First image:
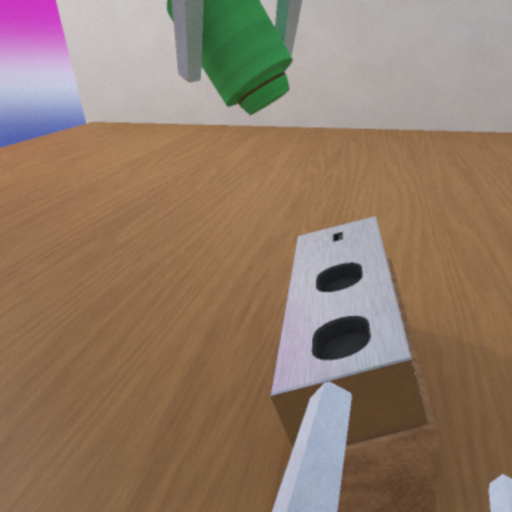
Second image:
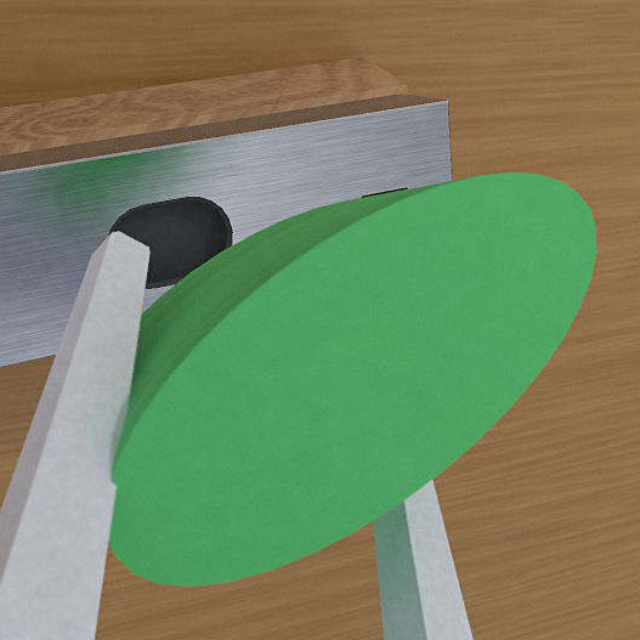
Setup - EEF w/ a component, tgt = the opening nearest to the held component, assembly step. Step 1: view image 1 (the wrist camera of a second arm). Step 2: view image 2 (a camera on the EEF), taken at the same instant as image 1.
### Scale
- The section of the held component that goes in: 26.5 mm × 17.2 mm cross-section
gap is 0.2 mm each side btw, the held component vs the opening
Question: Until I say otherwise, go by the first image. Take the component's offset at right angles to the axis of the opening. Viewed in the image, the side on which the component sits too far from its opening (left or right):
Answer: Left

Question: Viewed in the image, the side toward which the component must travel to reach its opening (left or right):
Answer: Right

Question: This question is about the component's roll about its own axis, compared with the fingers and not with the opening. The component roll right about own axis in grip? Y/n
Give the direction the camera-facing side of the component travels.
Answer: No

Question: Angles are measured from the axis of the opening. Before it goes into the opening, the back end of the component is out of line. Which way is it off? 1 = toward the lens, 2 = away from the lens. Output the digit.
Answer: 2

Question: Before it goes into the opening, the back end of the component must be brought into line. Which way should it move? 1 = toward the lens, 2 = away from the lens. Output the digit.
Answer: 1

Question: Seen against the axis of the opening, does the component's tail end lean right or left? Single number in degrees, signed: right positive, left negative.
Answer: -14.7

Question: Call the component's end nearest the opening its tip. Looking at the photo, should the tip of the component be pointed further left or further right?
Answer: It should be pointed further left.

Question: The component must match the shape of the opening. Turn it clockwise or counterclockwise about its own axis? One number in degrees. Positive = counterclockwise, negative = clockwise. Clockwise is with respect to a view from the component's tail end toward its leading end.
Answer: -18.8
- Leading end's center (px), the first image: (269,102)
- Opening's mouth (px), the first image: (339,276)
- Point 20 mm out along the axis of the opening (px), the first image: (324,230)
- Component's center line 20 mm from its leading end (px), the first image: (234,43)
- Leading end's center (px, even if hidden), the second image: (253,329)
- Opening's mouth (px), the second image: (170,243)
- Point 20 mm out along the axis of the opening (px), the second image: (190,267)
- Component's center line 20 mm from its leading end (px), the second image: (310,342)
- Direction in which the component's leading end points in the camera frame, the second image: [-0.33, 0.07, 0.94]
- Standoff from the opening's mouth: 67.7 mm
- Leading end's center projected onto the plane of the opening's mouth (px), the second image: (164,222)
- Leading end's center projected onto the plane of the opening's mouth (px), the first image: (327,280)
